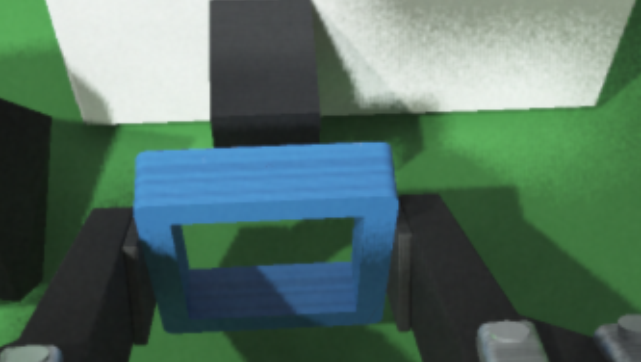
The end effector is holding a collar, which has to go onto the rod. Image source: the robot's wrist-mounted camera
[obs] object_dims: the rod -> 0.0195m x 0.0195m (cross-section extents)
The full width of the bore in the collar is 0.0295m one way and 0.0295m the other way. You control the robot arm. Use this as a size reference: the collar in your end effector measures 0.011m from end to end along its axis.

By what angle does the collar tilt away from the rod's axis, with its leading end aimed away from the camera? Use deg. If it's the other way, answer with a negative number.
0
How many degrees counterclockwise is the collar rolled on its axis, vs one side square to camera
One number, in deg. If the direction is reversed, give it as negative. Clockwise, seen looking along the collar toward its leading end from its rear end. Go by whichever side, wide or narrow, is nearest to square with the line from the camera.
0
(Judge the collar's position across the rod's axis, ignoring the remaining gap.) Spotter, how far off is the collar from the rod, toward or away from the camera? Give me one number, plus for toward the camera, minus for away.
+4.2 mm
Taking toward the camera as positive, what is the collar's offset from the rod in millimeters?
4.2 mm
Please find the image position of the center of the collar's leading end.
x=268, y=219
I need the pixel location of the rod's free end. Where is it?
x=266, y=149
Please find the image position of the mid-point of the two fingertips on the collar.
x=269, y=246
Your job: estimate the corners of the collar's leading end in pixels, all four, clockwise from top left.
x=134, y=150, x=392, y=140, x=375, y=274, x=165, y=284
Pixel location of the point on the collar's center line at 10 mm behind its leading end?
x=270, y=268
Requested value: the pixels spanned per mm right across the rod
5.4
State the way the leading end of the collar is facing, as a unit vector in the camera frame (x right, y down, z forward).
[-0.07, -0.85, 0.52]
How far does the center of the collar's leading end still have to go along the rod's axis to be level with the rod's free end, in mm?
18.5 mm
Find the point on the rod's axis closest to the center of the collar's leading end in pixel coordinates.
x=270, y=232
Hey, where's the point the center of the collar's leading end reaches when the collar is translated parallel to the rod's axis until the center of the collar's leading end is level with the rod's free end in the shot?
x=264, y=135
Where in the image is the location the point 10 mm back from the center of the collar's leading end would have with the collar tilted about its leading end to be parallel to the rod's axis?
x=270, y=268
